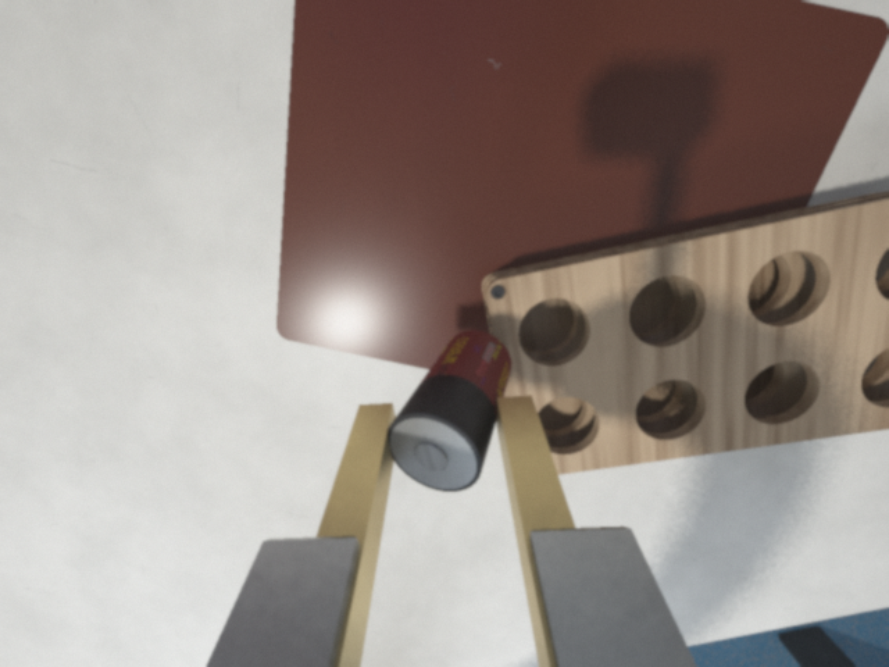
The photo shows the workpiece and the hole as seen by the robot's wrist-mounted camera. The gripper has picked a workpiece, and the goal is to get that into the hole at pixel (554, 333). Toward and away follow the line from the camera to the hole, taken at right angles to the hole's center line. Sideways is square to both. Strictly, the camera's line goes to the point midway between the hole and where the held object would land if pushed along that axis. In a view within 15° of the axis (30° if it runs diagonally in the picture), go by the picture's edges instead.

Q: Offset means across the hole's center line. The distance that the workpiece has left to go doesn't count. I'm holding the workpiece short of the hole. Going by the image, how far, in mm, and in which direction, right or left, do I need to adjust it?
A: 38.4 mm, right

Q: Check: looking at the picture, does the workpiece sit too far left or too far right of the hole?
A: Too far left

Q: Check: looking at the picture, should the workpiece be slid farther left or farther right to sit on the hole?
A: Farther right

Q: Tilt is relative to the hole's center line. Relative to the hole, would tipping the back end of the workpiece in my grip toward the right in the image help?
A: Yes

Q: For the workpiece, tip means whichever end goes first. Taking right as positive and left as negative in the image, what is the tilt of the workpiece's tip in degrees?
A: 19°

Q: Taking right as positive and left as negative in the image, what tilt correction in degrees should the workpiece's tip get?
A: -19°
